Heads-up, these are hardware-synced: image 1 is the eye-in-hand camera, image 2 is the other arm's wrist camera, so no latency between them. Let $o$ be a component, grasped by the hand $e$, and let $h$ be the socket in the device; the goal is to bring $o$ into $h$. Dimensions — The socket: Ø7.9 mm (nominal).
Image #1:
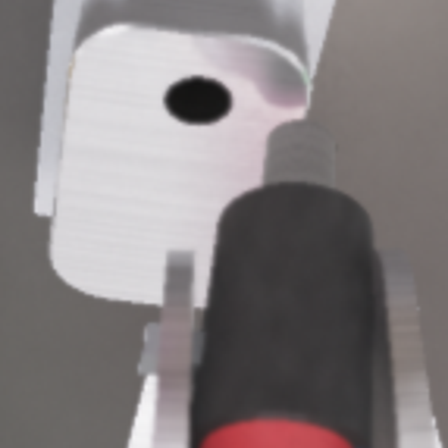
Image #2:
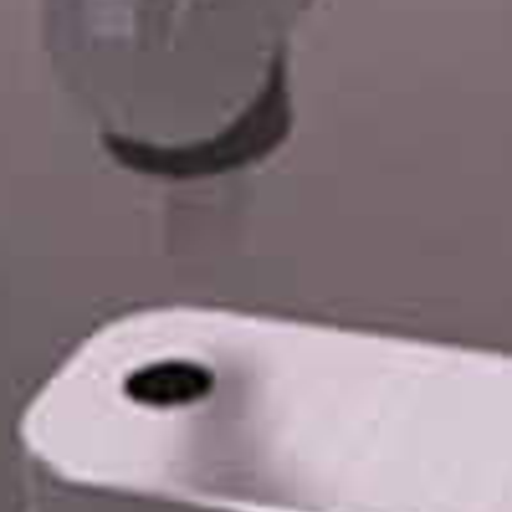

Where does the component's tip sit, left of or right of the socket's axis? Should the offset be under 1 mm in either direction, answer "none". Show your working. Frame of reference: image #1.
Tip at (300, 142), socket at (198, 101)
Gap along the axis ≈ 5.4 mm
Pushed straight in, it lands at (298, 108)
Its miss has a component of 100.2 px right
Scale that way ≈ 9.01 px/mm
Offset = 100.2 / 9.01 = 11.1 mm
Final answer: Right
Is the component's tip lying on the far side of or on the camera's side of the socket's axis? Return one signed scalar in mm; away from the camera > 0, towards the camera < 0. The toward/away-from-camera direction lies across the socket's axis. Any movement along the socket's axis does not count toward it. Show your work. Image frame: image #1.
Image #1: tip at (300, 142), socket at (198, 101)
Image #2: tip at (211, 261), socket at (168, 383)
Let g be the gap along the axis, d the offset away from image #1's camera, and s the offset to the right in image #1
s ≈ 11.1 mm
In image #1 it looks 4.3 mm out along the axis: 0.68 g + 0.73 d - 0.05 s = 4.3
In image #2 it looks 10.0 mm out along the axis: 0.85 g - 0.15 d + 0.5 s = 10.0
Solving: g = 5.5 mm, d = 1.5 mm
Final answer: 1.5
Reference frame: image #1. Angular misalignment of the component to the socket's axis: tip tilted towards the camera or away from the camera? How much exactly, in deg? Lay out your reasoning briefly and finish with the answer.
Tip at (300, 142)
30 mm back along its center line: (284, 370)
If it were straight, that would be at (315, 370)
The difference has a component of 0.7 px towards the camera
At about 5.82 px/mm, that's 0.7 / 5.82 = 0.1 mm
Its back end leans asin(0.1 / 30) = 0° that way
Final answer: 0°
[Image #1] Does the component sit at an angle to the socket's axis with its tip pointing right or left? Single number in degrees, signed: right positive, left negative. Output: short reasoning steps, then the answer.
Tip at (300, 142)
30 mm back along its center line: (284, 370)
If it were straight, that would be at (315, 370)
The difference has a component of 30.8 px left
At about 11.48 px/mm, that's 30.8 / 11.48 = 2.7 mm
Its back end leans asin(2.7 / 30) = 5° that way, so its tip points right
Final answer: 5
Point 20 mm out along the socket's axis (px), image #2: (149, 166)
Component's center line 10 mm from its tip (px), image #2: (200, 161)
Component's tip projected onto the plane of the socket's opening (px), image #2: (215, 316)
